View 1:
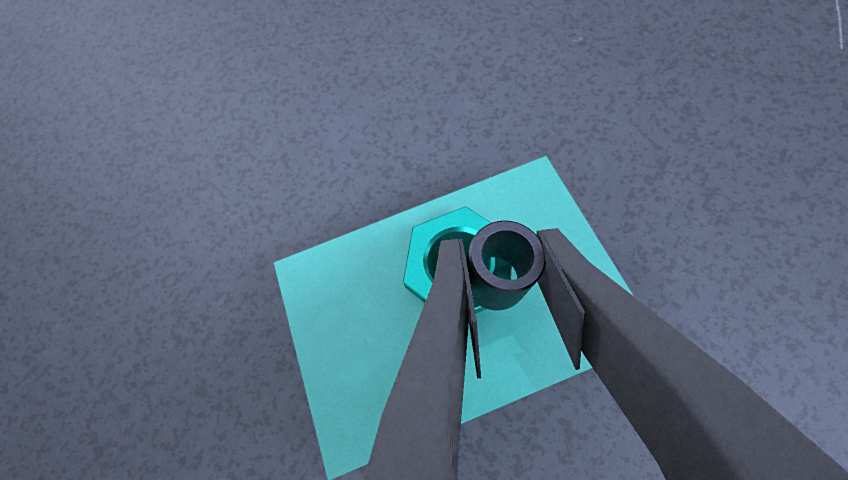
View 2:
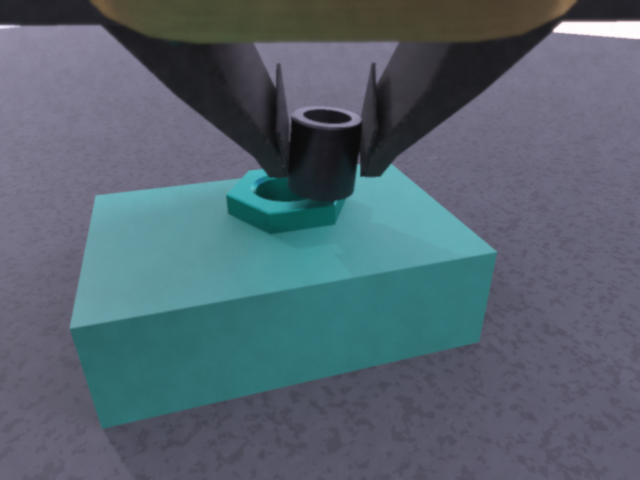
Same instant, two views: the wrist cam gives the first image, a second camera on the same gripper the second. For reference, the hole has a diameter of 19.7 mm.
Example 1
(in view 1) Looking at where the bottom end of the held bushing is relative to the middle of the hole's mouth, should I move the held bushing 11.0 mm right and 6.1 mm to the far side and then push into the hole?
Not yet. That move goes the wrong way. Tilt the held bushing's back end 5.1° left, pivoting on its leading end. Shift the held bushing 11.0 mm left and 6.1 mm to the far side. Then slide it straight in.
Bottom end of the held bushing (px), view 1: (494, 278)
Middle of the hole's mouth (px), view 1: (458, 259)
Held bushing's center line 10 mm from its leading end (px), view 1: (500, 267)
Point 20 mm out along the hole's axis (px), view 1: (457, 233)
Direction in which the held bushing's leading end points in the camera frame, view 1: [0.01, 0.38, 0.93]
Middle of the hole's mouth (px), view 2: (288, 186)
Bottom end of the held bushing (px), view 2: (320, 186)
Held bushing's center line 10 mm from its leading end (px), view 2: (324, 152)
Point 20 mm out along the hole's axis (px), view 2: (285, 119)
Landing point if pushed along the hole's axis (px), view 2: (320, 197)
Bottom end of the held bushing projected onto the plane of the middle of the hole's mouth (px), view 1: (494, 281)
